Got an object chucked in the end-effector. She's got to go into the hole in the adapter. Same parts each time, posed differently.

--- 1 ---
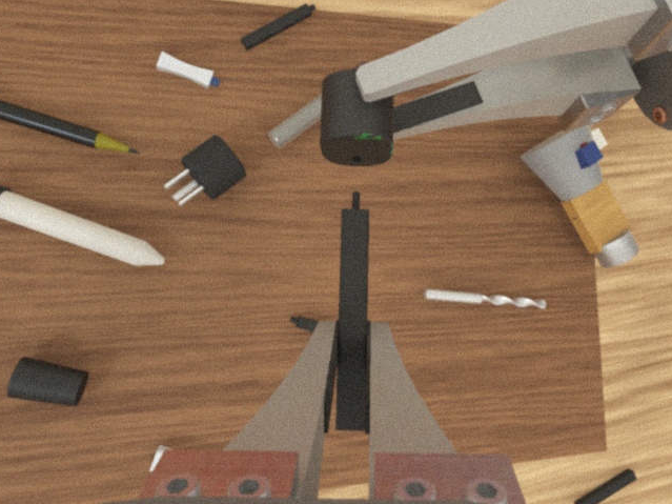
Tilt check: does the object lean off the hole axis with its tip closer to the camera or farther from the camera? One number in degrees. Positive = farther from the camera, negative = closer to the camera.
0
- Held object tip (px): [356, 193]

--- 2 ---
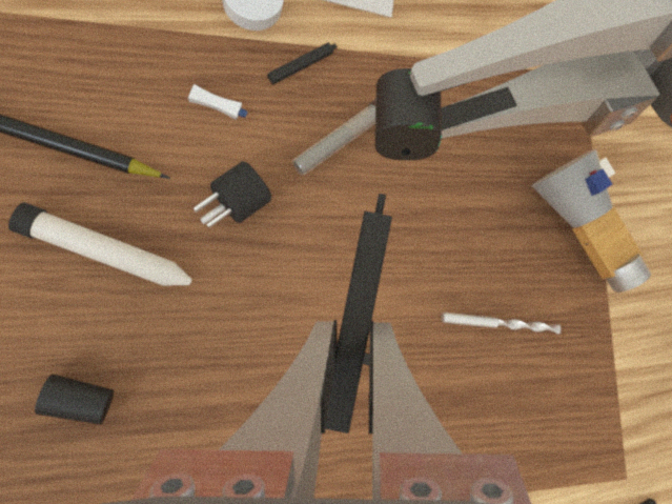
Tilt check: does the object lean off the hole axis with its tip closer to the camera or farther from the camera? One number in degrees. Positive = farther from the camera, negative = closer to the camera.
-14
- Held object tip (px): [382, 194]

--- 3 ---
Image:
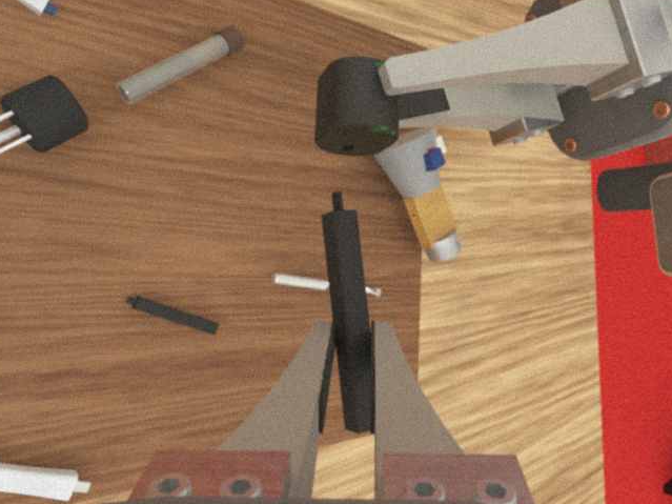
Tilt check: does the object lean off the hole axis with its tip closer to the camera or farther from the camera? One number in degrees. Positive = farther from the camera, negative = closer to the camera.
-4
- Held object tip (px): [336, 192]

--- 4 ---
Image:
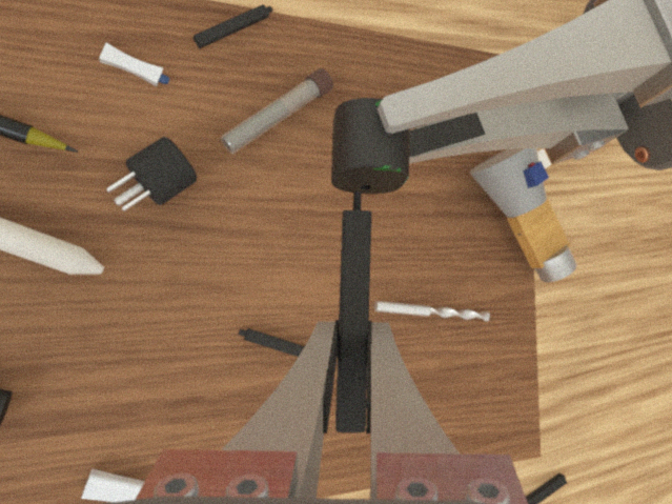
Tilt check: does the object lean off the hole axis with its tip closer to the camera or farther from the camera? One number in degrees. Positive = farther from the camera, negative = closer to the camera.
-7
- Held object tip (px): [357, 191]

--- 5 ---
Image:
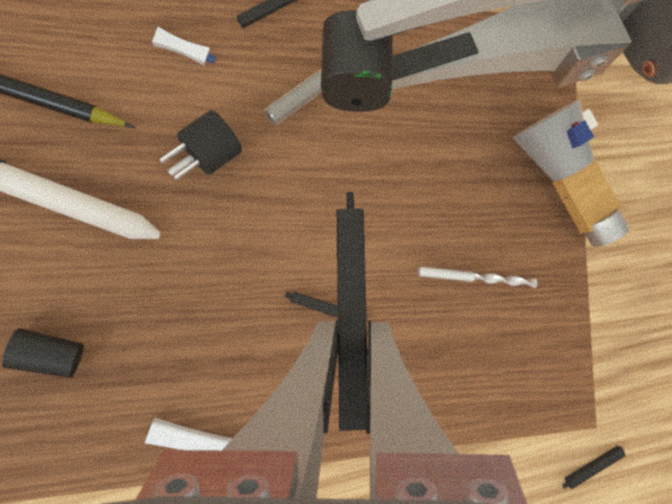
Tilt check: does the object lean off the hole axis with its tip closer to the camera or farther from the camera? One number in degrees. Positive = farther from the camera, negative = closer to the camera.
1
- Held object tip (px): [350, 193]

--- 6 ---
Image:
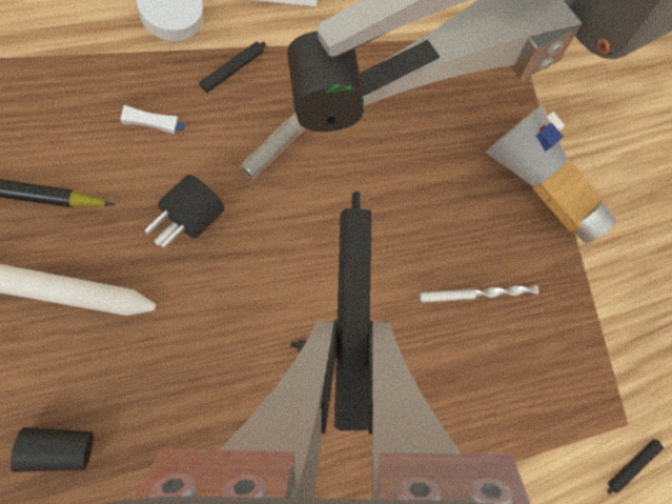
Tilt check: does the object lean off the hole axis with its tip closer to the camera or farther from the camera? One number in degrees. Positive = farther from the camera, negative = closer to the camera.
-5
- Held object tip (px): [356, 193]

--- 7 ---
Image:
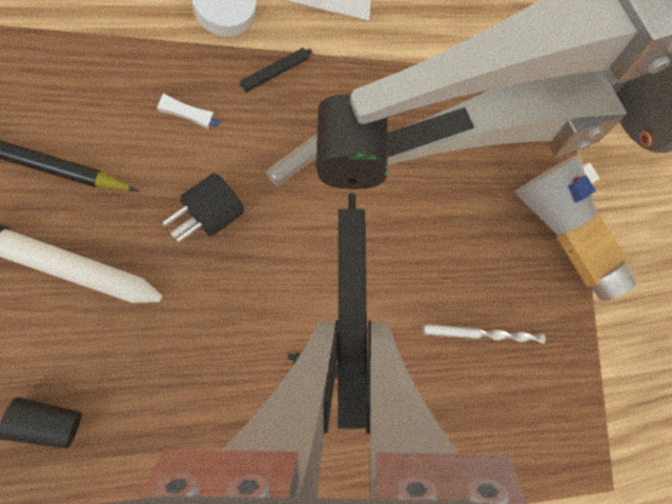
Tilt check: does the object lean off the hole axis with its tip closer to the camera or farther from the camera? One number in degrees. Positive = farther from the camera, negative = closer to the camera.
0
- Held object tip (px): [352, 195]

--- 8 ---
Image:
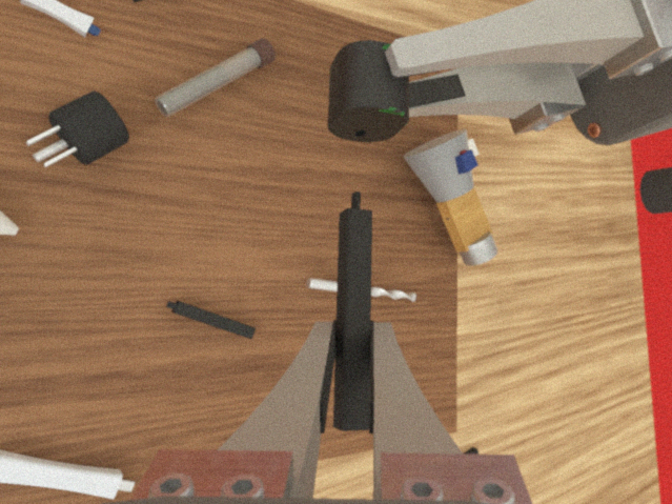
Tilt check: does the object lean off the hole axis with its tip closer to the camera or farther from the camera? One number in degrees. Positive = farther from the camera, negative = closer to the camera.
0
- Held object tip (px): [356, 193]
